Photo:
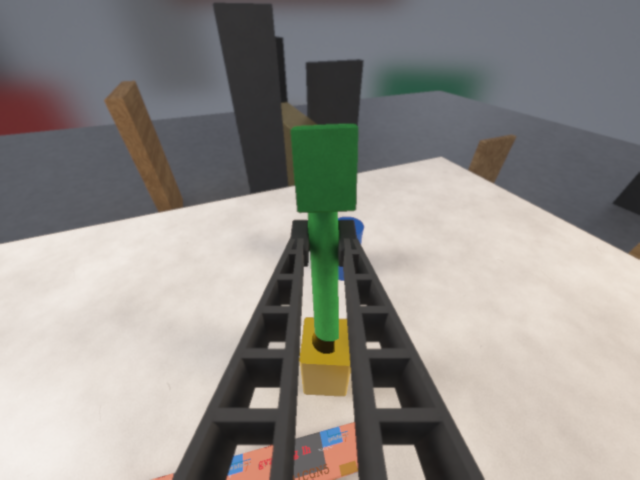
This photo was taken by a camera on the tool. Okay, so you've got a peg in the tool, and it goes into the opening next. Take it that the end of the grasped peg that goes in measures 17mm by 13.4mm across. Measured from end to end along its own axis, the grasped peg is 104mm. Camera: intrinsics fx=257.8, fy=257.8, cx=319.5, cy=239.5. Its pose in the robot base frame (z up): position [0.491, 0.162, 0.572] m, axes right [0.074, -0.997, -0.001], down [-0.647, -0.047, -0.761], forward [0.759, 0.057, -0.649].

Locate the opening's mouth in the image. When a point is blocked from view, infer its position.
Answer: (326, 339)
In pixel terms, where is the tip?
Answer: (329, 329)
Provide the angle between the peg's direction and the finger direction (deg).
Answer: 107°
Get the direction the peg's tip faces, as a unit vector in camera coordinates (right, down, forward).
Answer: [0.04, 0.91, 0.42]
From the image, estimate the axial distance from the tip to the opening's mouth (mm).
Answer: 14.0 mm
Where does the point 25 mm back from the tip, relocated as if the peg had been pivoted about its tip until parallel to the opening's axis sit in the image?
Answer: (330, 302)
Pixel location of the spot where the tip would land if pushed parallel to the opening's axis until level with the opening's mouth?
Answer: (329, 342)
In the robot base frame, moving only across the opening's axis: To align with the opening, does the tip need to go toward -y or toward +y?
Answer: +y
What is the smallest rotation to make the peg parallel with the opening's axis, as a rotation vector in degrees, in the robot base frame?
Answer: [3, -16, 0]
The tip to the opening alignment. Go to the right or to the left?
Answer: Left
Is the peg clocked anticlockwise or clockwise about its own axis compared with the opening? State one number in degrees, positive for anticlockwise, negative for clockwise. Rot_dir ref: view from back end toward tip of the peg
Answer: 3
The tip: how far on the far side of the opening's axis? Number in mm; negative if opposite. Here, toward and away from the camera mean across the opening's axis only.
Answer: -1.5
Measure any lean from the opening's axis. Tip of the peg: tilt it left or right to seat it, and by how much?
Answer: Left by 3°
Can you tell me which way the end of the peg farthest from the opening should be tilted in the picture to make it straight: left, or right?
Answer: Right
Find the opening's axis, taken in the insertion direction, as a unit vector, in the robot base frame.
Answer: [0.00, 0.00, -1.00]
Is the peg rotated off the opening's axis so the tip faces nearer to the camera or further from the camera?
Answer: Nearer
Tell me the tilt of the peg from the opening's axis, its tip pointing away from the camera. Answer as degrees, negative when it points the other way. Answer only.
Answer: -16
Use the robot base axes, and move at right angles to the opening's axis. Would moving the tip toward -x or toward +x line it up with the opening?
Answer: +x
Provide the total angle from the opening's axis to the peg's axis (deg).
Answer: 16°
